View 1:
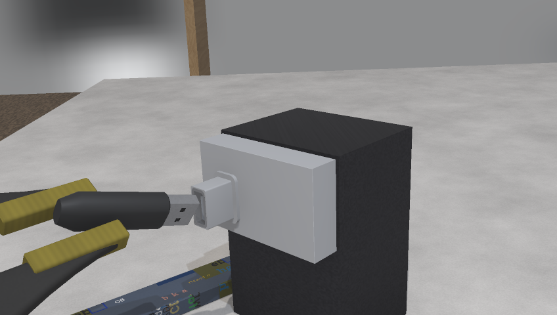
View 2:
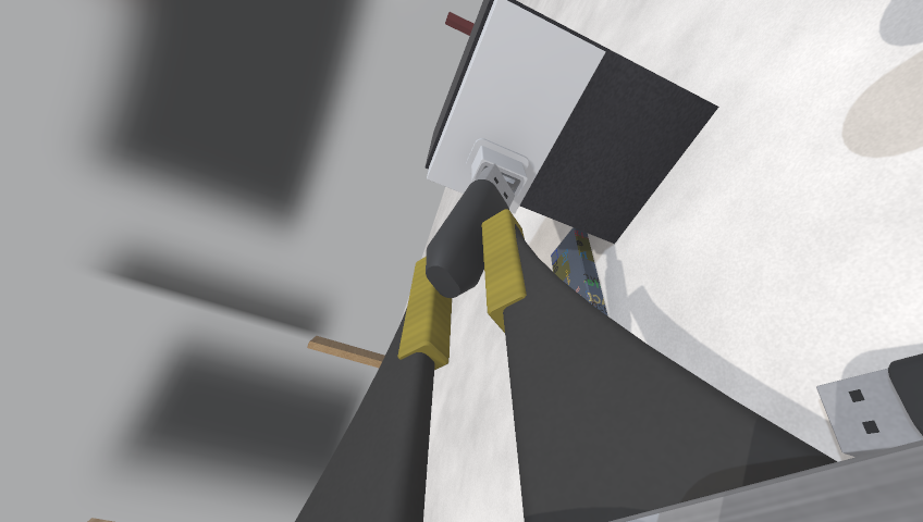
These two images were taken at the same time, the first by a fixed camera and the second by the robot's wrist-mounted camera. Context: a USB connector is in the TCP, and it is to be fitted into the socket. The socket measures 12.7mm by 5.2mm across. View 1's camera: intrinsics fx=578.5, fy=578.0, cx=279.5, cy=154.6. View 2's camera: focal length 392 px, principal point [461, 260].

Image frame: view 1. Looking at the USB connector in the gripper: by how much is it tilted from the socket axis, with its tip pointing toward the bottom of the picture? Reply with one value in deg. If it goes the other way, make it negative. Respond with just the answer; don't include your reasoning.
18

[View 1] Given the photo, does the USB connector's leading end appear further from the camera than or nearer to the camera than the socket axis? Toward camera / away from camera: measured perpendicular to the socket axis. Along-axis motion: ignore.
nearer

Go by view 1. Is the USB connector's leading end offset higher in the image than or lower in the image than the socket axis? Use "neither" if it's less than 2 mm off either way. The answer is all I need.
neither

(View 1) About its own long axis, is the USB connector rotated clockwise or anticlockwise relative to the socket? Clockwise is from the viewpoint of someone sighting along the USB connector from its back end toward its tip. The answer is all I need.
clockwise

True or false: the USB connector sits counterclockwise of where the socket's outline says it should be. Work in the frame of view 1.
False.

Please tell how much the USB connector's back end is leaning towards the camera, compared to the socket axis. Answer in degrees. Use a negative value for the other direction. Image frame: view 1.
-3
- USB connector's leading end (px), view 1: [192, 210]
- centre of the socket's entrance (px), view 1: [199, 208]
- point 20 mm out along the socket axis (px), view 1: [154, 225]
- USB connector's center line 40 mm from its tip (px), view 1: [83, 211]
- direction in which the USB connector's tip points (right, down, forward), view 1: [0.79, 0.05, 0.61]
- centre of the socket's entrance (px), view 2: [499, 180]
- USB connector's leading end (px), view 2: [499, 182]
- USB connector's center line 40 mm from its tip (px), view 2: [455, 259]
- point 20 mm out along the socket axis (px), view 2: [504, 209]
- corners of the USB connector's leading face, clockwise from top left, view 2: [483, 169], [495, 162], [515, 195], [503, 201]
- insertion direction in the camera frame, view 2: [0.01, -0.56, 0.83]
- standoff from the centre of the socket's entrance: 4 mm
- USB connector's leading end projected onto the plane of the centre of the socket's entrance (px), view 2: [498, 177]
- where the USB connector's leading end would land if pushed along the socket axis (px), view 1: [200, 206]

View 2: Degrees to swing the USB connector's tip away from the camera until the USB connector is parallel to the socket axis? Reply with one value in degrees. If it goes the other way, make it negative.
0
